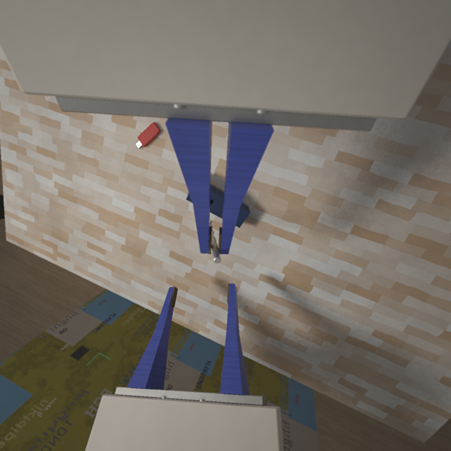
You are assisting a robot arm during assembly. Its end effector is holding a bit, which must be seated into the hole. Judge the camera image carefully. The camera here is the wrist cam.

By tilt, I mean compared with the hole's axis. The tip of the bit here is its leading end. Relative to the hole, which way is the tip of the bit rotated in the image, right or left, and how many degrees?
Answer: Left, 6 degrees
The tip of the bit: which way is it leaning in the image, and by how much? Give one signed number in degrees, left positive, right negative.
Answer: 6°
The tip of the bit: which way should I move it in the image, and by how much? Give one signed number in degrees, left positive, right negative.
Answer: -6°
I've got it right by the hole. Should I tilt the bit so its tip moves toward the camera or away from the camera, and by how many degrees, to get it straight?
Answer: Tip toward the camera, 4°
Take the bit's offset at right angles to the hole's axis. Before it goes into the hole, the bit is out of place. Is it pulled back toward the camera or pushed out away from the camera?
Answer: Pushed out
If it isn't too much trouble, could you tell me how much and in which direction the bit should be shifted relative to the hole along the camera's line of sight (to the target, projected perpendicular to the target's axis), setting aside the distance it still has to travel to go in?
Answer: 8.4 mm toward the camera
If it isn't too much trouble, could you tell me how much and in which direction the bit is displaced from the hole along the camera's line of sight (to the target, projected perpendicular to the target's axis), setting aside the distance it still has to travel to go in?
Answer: 8.4 mm away from the camera
